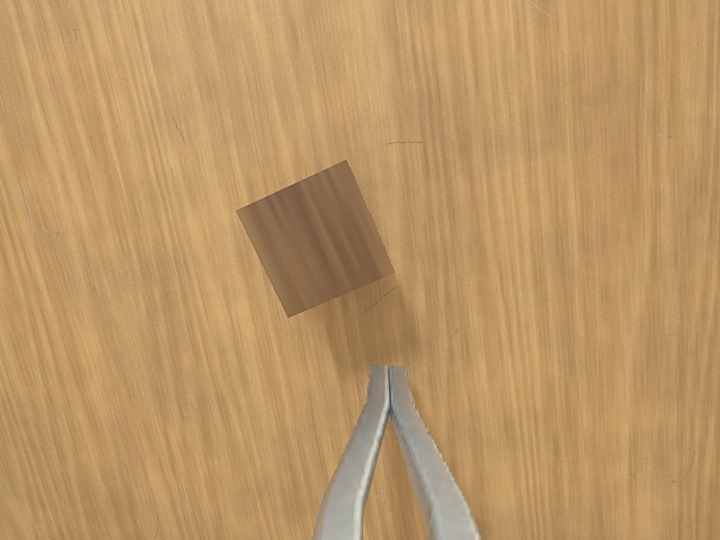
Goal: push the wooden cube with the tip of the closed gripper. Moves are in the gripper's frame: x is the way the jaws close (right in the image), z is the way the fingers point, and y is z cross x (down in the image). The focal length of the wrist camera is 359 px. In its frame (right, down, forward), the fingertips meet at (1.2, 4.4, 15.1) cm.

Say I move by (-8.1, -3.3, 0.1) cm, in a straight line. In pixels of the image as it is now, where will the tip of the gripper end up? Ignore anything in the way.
(178, 303)

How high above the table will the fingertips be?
2.4 cm

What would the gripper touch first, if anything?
Nothing
